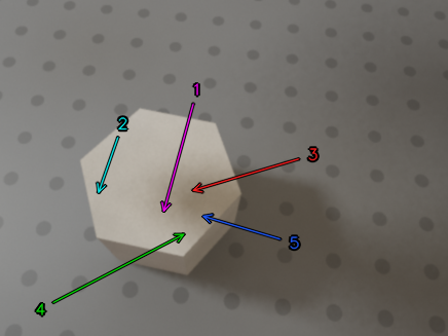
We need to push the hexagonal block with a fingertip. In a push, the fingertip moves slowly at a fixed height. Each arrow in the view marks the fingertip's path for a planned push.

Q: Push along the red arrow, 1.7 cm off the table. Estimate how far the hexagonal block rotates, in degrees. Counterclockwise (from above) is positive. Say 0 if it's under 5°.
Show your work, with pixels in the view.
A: The push goes from (298, 159) to (193, 190).
In the view, it goes mostly left.
The center of mass is at (164, 194).
The push's line passes through the center of mass.
Pushing left, through the center of mass, slides it with almost no turn.
Answer: 0
